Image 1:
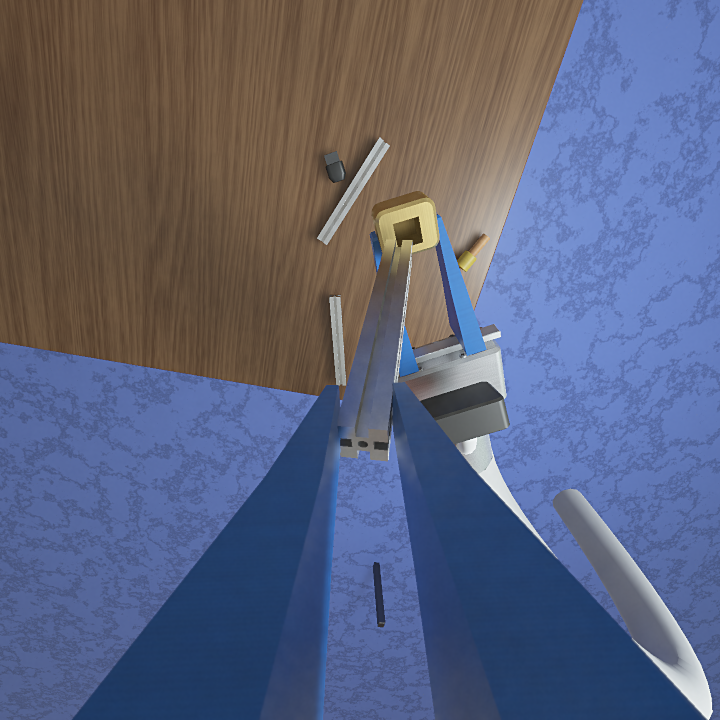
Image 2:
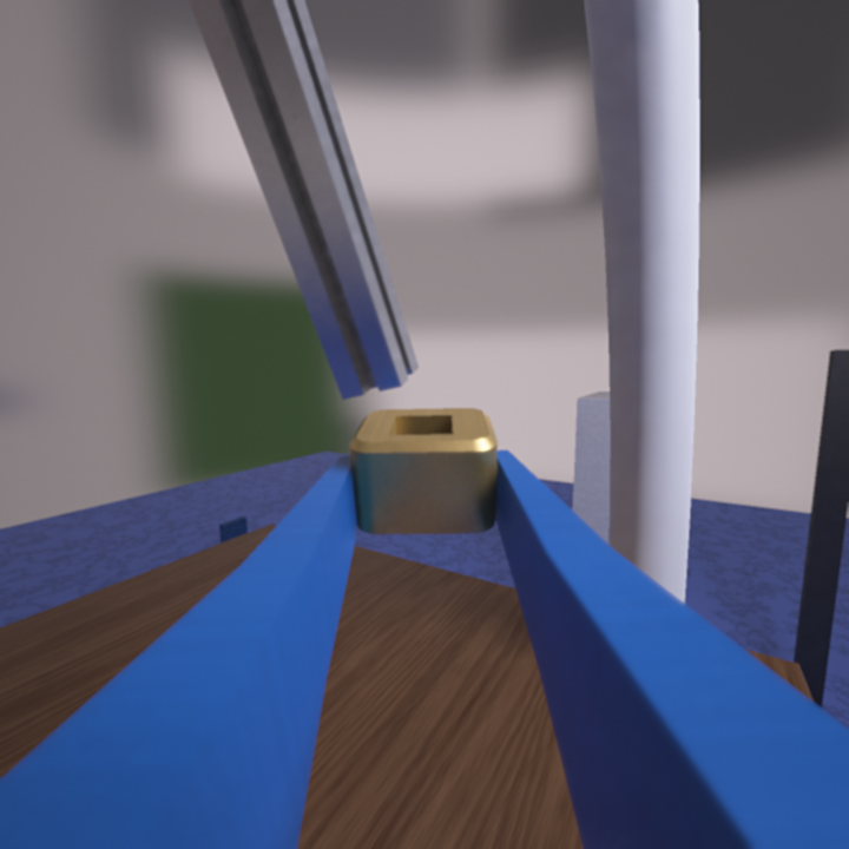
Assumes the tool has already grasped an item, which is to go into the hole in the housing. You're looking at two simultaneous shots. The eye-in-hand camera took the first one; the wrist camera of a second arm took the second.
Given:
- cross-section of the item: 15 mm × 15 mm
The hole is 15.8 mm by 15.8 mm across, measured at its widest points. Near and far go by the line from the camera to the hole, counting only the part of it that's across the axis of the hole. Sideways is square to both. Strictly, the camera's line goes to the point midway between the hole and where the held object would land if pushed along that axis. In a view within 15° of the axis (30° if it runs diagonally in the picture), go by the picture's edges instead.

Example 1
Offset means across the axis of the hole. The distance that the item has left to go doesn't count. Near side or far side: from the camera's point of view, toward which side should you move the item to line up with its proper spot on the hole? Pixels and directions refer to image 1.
Near side
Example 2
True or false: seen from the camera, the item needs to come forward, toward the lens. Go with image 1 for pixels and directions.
True
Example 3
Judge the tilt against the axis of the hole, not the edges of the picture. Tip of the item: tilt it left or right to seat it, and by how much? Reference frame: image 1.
Left by 15°
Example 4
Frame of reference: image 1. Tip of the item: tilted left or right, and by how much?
Right by 15°
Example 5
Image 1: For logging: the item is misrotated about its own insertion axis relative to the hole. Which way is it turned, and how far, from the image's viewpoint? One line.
clockwise 12 degrees
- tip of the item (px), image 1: (399, 252)
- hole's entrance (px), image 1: (408, 233)
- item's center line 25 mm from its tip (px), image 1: (395, 271)
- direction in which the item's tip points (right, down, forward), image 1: [0.15, -0.64, 0.75]
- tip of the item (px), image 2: (382, 382)
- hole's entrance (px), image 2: (422, 424)
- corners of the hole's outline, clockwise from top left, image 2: (395, 416), (452, 414), (453, 434), (388, 435)
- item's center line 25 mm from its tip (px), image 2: (346, 277)
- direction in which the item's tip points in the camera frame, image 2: [0.29, 0.90, 0.34]
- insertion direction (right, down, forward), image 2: [0.03, 0.95, 0.32]
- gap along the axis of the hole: 12.5 mm
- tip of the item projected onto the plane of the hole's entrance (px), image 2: (385, 431)
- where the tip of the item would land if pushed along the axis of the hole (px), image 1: (395, 245)
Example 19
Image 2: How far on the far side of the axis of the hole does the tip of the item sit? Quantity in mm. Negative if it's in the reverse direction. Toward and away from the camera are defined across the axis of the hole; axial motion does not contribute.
-4.1
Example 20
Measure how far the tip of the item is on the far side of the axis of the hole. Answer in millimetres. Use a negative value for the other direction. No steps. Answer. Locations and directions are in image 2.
-4.1
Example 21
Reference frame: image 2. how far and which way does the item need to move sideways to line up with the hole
9.4 mm right
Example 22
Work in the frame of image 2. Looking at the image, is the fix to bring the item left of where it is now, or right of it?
The fix is to bring it right.
